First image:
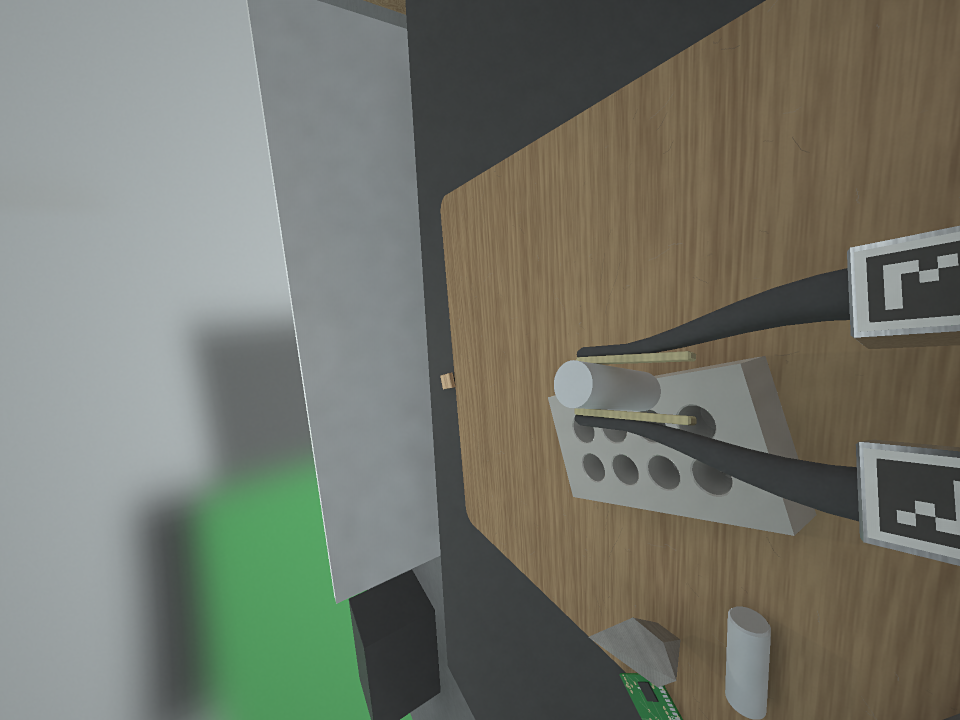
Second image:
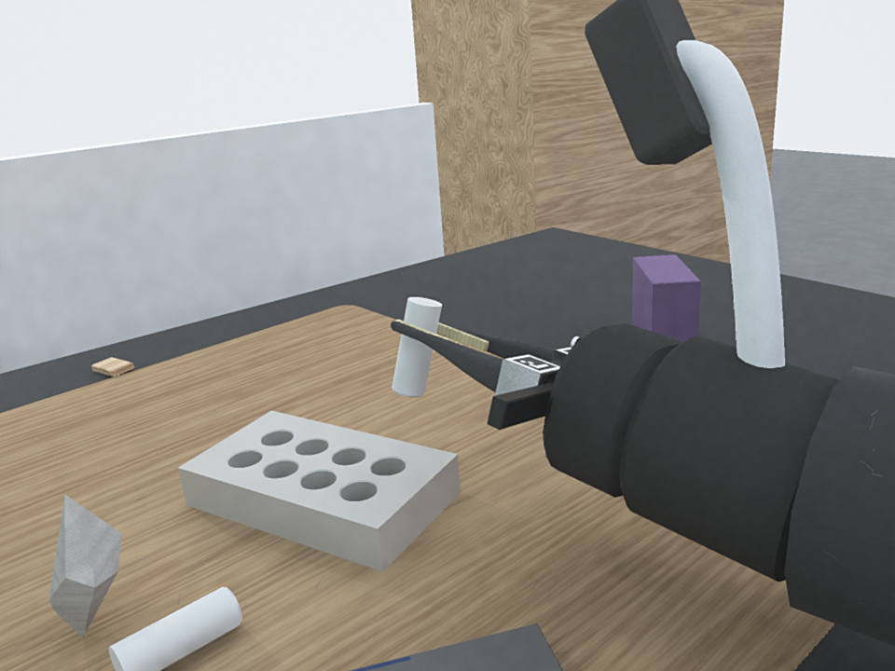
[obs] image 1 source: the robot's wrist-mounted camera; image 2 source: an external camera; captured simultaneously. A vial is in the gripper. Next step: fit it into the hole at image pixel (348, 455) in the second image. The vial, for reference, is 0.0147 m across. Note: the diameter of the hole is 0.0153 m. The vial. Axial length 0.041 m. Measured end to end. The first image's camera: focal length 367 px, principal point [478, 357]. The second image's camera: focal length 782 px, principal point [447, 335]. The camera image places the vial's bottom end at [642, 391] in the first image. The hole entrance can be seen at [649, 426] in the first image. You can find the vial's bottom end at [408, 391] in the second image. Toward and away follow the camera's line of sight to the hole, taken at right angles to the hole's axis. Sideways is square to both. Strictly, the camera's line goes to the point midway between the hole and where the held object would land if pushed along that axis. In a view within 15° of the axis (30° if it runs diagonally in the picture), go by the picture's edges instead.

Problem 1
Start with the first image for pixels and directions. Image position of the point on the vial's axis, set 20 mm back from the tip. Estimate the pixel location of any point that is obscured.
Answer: [611, 388]

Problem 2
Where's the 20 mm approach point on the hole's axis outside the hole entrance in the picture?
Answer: [621, 437]

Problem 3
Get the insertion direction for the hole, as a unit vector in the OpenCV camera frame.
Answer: [0.85, -0.15, 0.50]

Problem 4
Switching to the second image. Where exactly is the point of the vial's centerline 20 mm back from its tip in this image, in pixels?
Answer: [416, 348]

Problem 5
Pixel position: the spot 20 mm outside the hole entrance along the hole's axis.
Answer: [343, 415]

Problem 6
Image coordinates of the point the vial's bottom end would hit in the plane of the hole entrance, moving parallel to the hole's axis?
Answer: [413, 446]

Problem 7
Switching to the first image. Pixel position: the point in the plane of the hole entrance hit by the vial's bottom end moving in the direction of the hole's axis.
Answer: [683, 378]

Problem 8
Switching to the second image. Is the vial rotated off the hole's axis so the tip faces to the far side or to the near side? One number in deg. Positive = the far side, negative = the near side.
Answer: -5

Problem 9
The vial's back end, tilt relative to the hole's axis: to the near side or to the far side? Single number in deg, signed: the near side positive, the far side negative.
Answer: -5

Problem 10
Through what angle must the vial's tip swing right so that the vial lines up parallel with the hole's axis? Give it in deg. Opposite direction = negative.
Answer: 15

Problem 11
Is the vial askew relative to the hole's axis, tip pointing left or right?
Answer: Left

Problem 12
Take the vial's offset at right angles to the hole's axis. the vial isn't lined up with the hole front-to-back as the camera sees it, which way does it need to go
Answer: forward, toward the camera

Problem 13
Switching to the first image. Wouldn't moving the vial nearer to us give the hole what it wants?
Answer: No

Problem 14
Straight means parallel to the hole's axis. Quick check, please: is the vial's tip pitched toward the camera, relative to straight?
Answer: No
